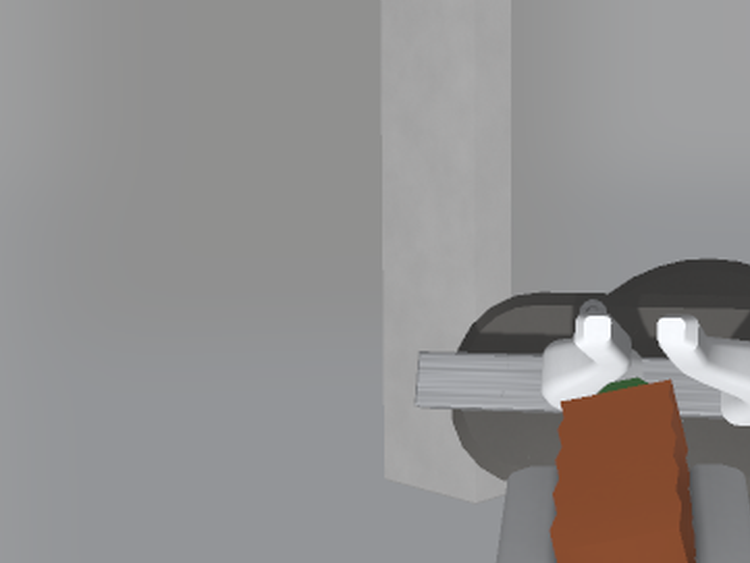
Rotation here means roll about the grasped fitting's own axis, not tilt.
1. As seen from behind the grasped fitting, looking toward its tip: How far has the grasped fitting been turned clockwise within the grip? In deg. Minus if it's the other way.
-12
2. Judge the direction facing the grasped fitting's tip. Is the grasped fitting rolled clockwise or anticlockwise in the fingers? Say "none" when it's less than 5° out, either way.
Clockwise
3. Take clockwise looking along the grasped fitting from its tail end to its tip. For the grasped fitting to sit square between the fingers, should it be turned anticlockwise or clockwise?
Clockwise
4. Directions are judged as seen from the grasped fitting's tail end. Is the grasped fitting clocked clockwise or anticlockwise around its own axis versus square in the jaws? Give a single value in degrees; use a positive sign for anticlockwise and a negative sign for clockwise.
+12
